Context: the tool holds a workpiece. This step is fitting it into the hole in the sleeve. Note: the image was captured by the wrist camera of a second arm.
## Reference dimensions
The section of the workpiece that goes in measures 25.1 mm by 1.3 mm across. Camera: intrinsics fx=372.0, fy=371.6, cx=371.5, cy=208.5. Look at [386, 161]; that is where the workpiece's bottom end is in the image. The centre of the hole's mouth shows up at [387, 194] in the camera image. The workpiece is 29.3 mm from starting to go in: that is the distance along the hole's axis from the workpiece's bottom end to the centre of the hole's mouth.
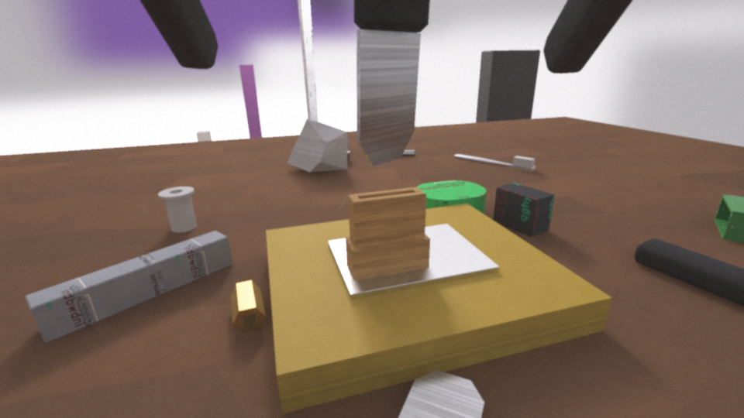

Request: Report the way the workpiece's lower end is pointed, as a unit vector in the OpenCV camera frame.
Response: [-0.02, 0.92, 0.40]

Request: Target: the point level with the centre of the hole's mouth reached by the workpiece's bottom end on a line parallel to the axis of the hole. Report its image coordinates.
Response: [387, 245]

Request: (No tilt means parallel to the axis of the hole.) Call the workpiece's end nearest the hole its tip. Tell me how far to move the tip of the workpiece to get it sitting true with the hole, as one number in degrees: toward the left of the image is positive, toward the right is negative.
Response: -2°

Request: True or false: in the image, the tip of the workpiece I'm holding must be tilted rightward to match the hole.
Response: True

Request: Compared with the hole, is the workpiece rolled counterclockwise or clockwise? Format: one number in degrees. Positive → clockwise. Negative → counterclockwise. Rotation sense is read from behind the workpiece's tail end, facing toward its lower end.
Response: -30

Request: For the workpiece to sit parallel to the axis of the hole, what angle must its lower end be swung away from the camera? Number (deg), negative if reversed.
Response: -2

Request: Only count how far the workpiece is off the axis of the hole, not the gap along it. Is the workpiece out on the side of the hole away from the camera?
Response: No

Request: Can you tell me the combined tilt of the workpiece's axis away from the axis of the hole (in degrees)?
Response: 3°
